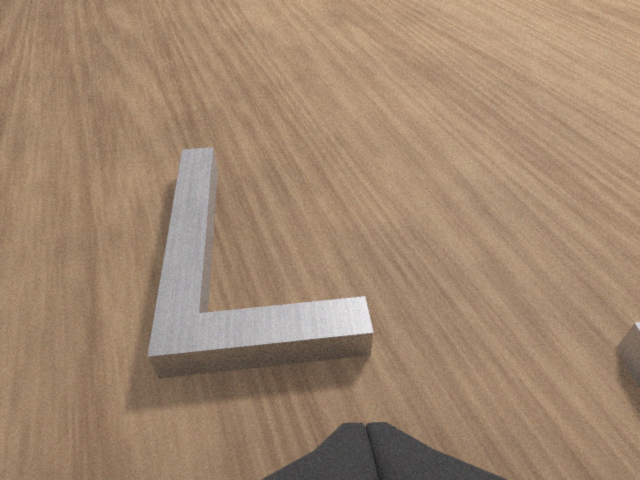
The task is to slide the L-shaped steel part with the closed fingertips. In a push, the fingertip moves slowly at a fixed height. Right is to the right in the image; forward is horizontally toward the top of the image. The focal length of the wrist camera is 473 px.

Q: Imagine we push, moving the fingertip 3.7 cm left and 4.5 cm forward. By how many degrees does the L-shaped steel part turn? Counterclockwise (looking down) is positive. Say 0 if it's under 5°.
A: 0
